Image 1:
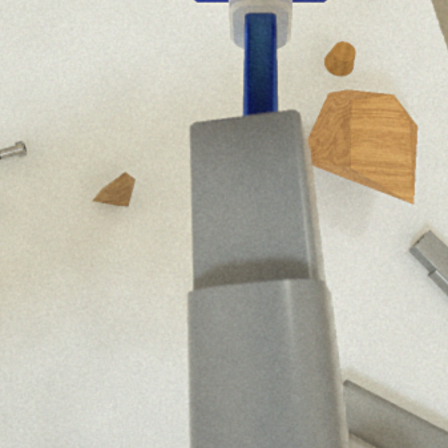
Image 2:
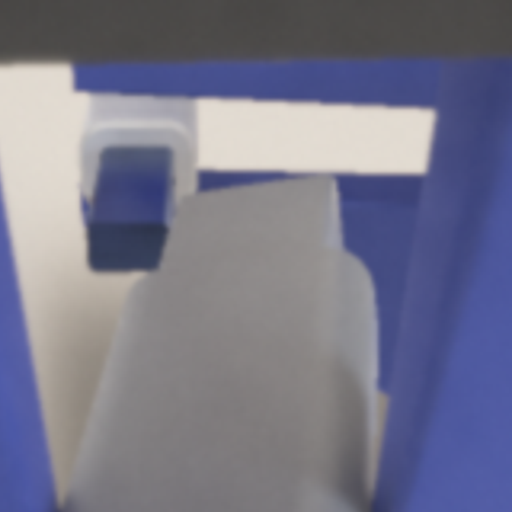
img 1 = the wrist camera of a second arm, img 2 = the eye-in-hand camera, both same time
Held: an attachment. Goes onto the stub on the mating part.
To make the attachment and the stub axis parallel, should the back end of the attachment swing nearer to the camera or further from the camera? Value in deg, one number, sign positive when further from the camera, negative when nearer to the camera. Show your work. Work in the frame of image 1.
If it were straight, the attachment would be seen about 65° from end-on
It's seen about 70° from end-on
Its back end leans 70 - 65 = 5° further from the camera, so its leading end points nearer to the camera
Final answer: -5
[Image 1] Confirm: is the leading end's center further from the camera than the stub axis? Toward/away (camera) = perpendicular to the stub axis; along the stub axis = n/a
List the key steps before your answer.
Image 1: leading end at (254, 138), stub at (260, 171)
Image 2: leading end at (264, 243), stub at (128, 247)
Let g be the gap along the axis, d the offset away from image 1's camera, and s the offset to the right in image 1
s ≈ -0.7 mm
In image 1 it looks -3.8 mm out along the axis: 0.93 g + 0.38 d = -3.8
In image 2 it looks 12.7 mm across the axis (right is positive): -0.99 d + 0.16 s = 12.7
Solving: g = 1.2 mm, d = -12.9 mm
Final answer: No
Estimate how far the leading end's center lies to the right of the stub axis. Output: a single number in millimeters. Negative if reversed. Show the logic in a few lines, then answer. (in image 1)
Leading end at (254, 138), stub at (260, 171)
Gap along the axis ≈ 1.2 mm
Pushed straight on, it lands at (255, 128)
Its miss has a component of 5.6 px to the left
Scale that way ≈ 8.07 px/mm
Offset = 5.6 / 8.07 = 0.7 mm
Final answer: -0.7
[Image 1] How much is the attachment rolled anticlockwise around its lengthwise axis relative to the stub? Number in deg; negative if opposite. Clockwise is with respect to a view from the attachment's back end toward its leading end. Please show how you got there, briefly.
Across its leading end, its midline runs from (205, 144) to (305, 131)
Matched to the stub, that would run from (203, 141) to (305, 134)
So it's rolled about 10° anticlockwise
Final answer: 10
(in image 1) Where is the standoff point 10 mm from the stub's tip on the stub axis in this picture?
(260, 247)
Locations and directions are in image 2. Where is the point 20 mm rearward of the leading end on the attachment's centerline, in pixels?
(247, 346)
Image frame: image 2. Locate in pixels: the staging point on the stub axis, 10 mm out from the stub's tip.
(123, 287)
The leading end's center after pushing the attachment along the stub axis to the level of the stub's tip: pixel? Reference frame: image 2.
(263, 239)
